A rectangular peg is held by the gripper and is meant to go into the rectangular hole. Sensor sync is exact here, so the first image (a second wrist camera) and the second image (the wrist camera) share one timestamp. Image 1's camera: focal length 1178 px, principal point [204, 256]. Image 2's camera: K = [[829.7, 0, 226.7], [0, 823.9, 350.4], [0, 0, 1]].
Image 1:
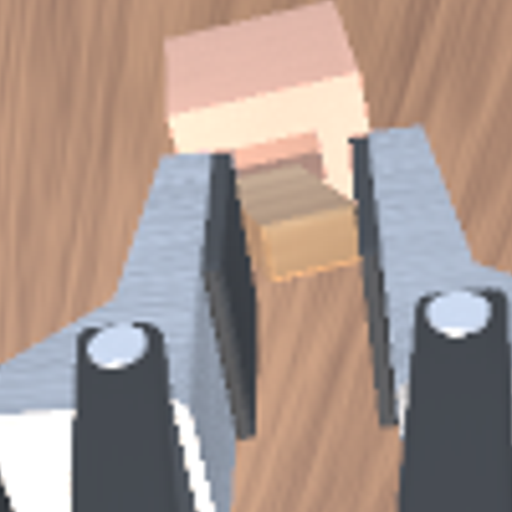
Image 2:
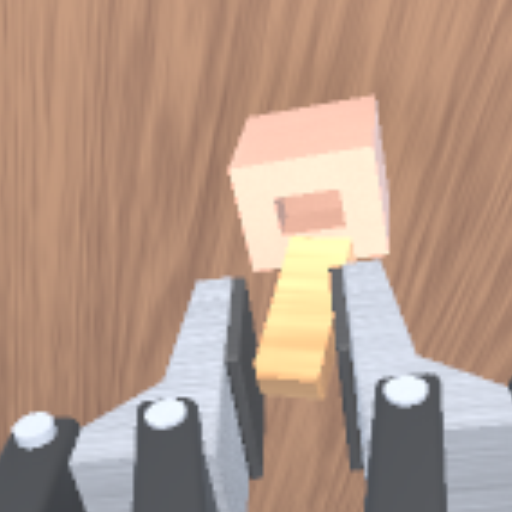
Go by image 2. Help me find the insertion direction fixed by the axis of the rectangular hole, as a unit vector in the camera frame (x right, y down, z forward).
[0.15, -0.58, 0.80]
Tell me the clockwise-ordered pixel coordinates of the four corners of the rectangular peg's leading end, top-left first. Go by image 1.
[221, 185], [292, 169], [299, 206], [229, 222]
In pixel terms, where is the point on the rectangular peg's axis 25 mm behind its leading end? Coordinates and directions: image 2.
[291, 374]
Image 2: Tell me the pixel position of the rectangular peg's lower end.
[323, 247]
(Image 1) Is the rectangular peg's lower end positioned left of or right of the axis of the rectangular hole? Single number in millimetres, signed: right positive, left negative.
-2.8
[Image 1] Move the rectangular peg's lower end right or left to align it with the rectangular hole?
right
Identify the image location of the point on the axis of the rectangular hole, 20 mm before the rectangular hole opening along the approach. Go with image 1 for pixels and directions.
[294, 249]
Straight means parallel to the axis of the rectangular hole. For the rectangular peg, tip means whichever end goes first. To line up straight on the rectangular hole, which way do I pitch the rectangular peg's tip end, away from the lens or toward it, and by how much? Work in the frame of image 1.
Toward the lens, 18°
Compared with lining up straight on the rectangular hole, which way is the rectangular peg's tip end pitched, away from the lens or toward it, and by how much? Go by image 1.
Away from the lens, 18°
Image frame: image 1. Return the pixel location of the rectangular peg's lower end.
[260, 195]
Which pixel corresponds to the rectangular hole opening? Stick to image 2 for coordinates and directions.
[310, 212]
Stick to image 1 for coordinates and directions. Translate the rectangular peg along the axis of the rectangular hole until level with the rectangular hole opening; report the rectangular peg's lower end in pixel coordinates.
[254, 157]
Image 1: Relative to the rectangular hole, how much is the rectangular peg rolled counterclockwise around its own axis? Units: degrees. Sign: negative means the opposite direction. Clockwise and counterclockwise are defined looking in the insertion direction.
-4
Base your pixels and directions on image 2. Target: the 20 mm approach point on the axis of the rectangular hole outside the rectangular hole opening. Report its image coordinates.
[300, 271]
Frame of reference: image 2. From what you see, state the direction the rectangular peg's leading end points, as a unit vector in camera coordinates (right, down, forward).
[0.25, -0.81, 0.53]
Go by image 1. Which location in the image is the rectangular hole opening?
[278, 164]
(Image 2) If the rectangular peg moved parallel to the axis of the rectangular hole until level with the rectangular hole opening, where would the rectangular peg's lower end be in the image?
[327, 219]
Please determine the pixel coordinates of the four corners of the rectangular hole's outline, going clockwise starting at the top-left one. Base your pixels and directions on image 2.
[273, 198], [339, 188], [346, 226], [281, 235]
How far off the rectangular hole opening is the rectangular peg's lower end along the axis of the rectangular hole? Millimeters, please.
9.8 mm
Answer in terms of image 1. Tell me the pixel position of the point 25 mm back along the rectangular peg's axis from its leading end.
[309, 239]
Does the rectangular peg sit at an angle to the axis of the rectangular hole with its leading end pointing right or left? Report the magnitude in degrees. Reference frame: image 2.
right, 5 degrees
